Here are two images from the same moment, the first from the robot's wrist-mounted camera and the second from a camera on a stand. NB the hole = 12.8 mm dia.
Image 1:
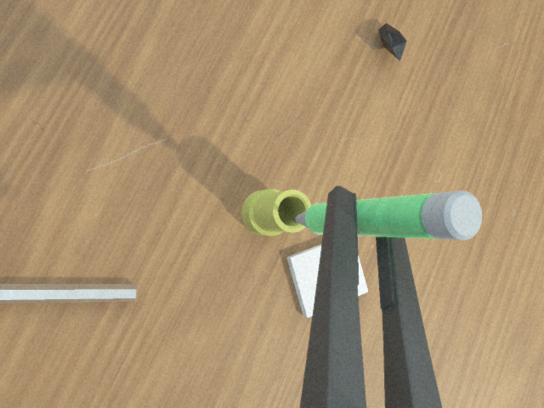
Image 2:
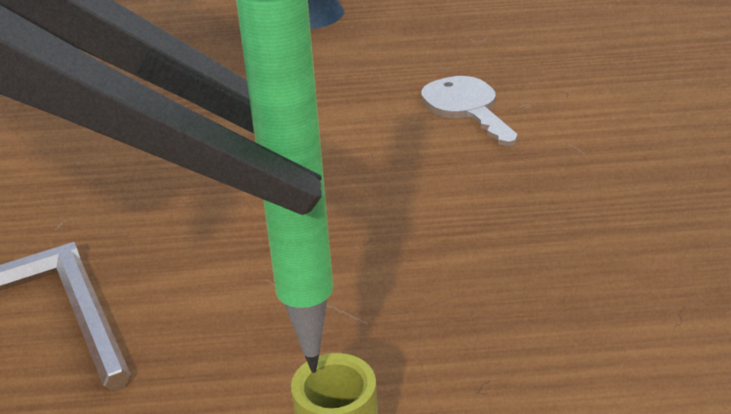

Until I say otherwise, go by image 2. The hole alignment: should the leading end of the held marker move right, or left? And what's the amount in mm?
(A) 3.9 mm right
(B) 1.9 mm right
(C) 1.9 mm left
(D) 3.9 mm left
A

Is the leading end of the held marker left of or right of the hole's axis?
Left
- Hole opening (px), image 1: [292, 211]
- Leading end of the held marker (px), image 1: [293, 219]
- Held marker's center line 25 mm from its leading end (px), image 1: [322, 218]
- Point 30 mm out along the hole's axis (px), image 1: [327, 208]
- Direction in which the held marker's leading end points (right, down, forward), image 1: [-0.38, 0.04, 0.93]
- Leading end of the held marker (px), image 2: [313, 371]
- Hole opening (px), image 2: [333, 382]
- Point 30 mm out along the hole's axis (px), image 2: [322, 273]
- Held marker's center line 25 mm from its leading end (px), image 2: [303, 279]
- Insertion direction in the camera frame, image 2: [0.05, 0.81, 0.58]
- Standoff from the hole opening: 4.0 mm
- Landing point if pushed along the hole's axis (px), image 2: [315, 384]
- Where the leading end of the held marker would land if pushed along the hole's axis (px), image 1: [289, 219]
